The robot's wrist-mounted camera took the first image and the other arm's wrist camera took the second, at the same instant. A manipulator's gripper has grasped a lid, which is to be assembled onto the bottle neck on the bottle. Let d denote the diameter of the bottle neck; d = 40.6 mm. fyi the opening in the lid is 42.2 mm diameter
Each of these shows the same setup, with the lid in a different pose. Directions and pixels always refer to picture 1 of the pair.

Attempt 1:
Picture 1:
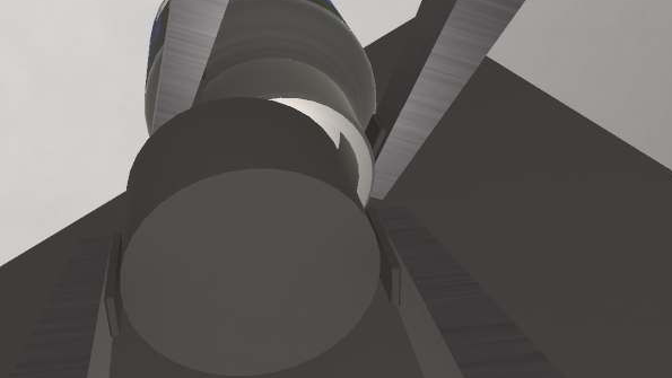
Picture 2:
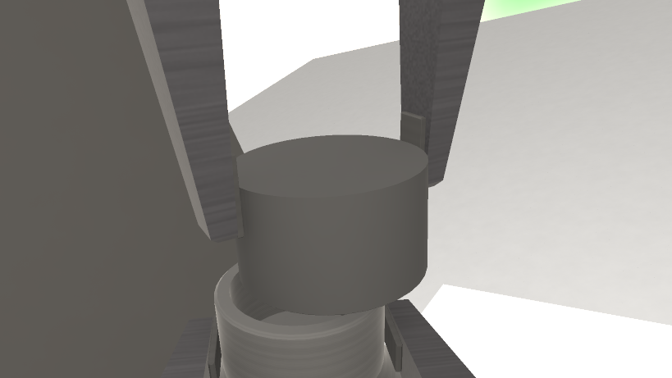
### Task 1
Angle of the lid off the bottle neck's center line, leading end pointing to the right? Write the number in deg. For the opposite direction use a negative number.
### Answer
-1
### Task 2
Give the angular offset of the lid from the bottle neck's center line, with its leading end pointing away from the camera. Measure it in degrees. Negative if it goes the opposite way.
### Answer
-2
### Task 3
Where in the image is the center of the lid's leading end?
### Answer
(237, 194)

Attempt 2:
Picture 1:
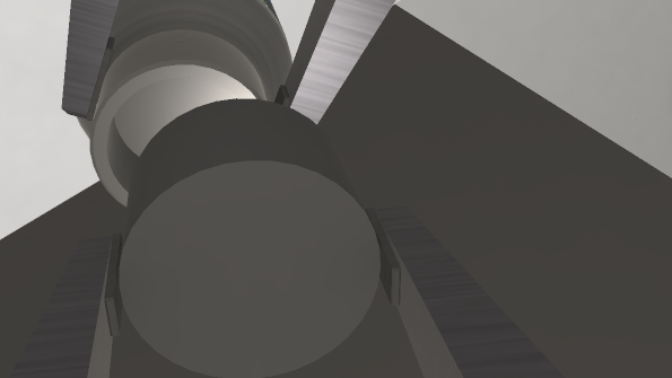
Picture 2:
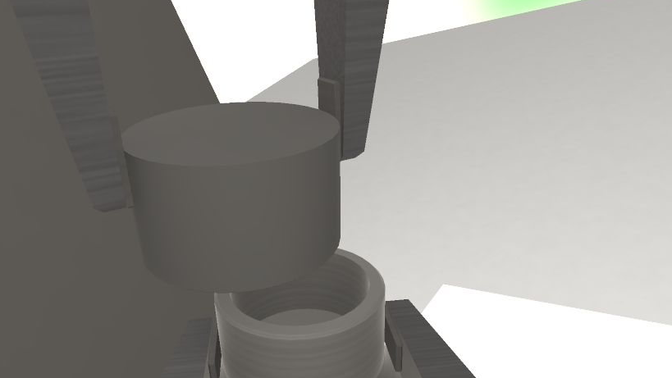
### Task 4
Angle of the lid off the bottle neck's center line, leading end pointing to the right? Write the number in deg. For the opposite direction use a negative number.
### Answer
0
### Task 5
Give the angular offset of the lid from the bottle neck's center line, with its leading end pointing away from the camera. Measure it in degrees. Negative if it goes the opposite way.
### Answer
2
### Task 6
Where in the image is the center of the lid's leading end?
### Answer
(239, 198)

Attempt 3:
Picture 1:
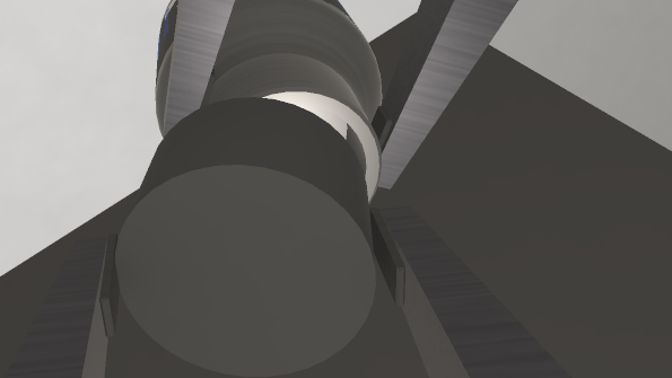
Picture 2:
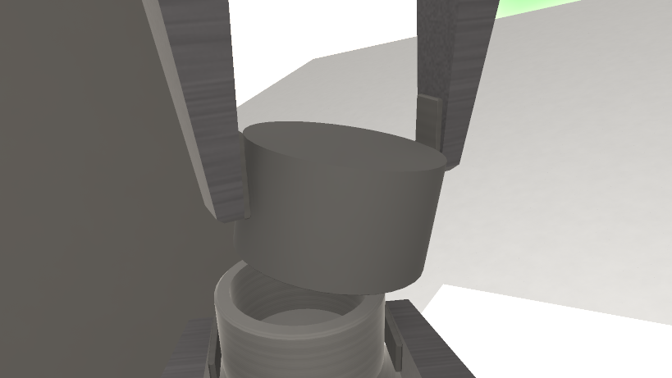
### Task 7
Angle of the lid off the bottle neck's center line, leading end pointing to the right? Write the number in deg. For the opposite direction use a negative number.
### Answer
11
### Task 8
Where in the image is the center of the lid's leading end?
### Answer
(255, 196)
